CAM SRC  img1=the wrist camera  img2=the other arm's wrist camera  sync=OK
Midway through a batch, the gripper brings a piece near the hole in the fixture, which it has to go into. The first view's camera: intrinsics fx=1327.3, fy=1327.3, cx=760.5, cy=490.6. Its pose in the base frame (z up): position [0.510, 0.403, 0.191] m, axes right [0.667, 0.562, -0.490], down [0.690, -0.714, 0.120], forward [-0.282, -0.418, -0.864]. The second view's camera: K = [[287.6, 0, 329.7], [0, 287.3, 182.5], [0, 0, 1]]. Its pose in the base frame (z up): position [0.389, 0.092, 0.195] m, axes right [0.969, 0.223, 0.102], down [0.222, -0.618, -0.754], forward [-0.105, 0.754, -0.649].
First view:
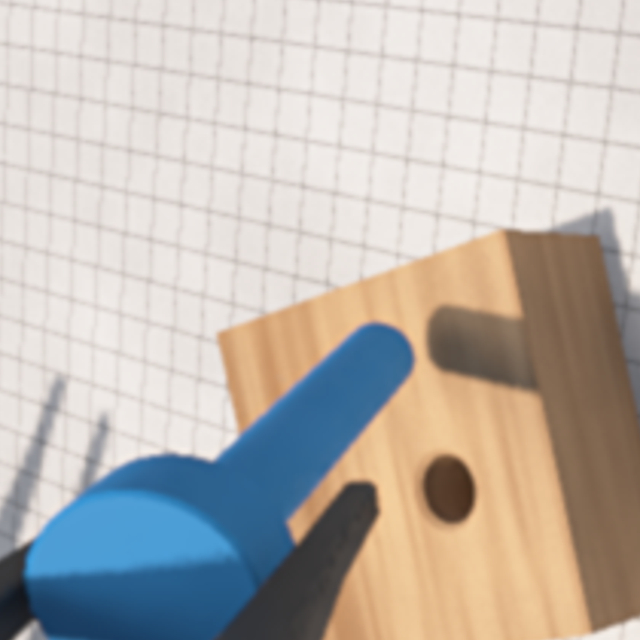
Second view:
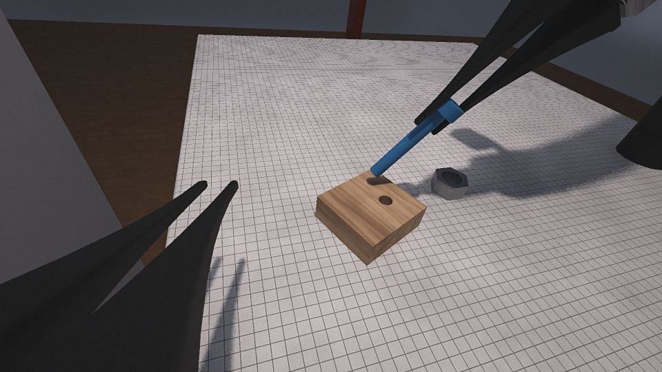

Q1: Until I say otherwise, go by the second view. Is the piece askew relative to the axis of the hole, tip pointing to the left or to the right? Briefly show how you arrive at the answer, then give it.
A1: Tip at (374,172)
50 mm back along its center line: (418,133)
If it were straight, that would be at (387,122)
The difference has a component of 32.7 px to the right
At about 1.29 px/mm, that's 32.7 / 1.29 = 25.3 mm
Its rear end leans asin(25.3 / 50) = 30° that way, so its tip points to the left
So: Left
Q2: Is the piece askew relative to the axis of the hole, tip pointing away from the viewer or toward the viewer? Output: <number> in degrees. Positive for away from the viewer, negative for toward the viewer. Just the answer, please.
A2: -11
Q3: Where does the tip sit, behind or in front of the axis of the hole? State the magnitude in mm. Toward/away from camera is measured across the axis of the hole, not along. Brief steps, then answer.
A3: The second view: tip at (374,172), hole at (385,199)
The first view: tip at (380,356), hole at (445,490)
Let g be the gap along the axis, d the offset away from the second view's camera, and s the offset to the right in the second view
s ≈ -15.9 mm
In the second view it looks 20.0 mm out along the axis: 0.75 g + 0.66 d + 0.03 s = 20.0
In the first view it looks 6.0 mm out along the axis: 0.69 g - 0.6 d - 0.41 s = 6.0
Solving: g = 13.2 mm, d = 16.0 mm
So: Behind, 16.0 mm
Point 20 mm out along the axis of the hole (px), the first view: (353,505)
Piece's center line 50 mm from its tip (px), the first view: (268,472)
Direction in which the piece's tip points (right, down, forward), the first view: [0.00, -0.37, 0.93]
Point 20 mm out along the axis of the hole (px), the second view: (391,182)
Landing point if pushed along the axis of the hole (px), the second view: (371,183)
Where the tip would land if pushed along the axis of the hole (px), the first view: (440,353)
